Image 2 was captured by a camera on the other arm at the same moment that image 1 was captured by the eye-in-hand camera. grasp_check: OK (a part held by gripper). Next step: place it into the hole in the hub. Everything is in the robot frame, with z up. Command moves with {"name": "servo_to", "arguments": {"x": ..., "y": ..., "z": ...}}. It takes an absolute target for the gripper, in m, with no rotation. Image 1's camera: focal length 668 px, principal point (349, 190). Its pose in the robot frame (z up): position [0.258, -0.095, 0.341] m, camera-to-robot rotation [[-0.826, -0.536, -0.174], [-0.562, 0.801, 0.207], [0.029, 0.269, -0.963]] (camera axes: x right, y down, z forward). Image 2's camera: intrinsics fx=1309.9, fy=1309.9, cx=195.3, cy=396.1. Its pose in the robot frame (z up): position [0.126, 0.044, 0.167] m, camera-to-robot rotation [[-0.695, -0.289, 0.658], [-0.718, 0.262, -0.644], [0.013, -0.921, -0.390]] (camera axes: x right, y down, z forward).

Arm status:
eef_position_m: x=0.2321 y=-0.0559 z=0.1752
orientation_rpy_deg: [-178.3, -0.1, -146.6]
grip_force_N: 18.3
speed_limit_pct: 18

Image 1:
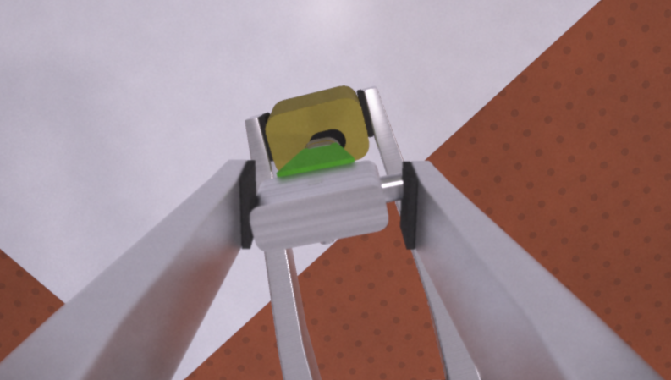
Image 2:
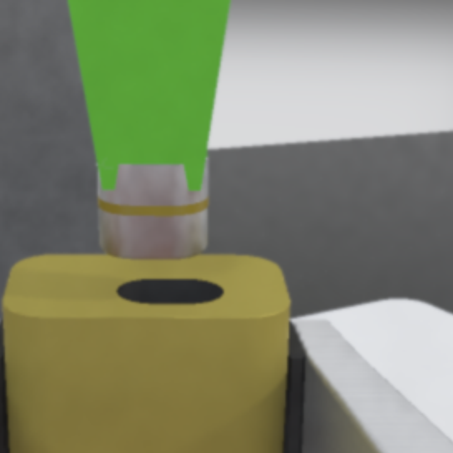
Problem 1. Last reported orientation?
[-178.3, -0.1, -146.6]
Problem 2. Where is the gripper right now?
x=0.2321 y=-0.0559 z=0.1752
